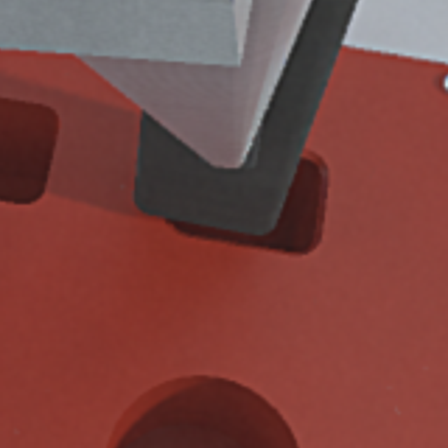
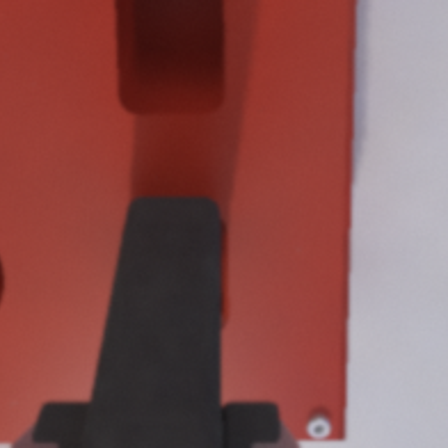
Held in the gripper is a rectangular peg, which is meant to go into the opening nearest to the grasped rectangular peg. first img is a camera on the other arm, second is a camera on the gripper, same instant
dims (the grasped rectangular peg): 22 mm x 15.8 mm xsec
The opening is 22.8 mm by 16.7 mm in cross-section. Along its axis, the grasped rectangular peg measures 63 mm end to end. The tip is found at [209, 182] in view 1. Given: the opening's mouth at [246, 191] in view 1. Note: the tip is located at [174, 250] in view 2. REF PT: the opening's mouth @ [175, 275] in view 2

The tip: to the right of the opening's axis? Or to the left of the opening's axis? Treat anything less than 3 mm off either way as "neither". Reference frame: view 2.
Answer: neither
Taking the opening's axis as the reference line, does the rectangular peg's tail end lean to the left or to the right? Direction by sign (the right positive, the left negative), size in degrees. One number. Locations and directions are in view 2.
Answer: 0
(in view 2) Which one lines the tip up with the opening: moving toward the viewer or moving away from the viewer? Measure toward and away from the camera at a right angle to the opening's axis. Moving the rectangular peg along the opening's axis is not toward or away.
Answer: Away
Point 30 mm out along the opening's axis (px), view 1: [277, 92]
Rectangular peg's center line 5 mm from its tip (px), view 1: [212, 167]
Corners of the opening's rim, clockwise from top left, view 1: [182, 132], [325, 157], [313, 253], [164, 227]
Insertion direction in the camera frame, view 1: [-0.03, 0.41, 0.91]
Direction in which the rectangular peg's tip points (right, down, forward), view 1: [-0.03, 0.41, 0.91]
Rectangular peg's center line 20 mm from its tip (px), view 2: [166, 336]
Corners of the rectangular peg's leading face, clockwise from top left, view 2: [134, 198], [212, 198], [213, 300], [136, 300]
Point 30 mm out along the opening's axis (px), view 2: [165, 422]
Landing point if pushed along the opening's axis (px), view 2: [174, 245]
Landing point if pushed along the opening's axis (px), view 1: [208, 185]
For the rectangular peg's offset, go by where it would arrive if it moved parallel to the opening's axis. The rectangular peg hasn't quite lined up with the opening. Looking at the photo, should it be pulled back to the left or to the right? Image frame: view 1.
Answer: It should be pulled back to the right.
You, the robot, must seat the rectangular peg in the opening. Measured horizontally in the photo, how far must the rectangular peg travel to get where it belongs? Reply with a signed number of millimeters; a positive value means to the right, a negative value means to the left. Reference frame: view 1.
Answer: +5.9 mm
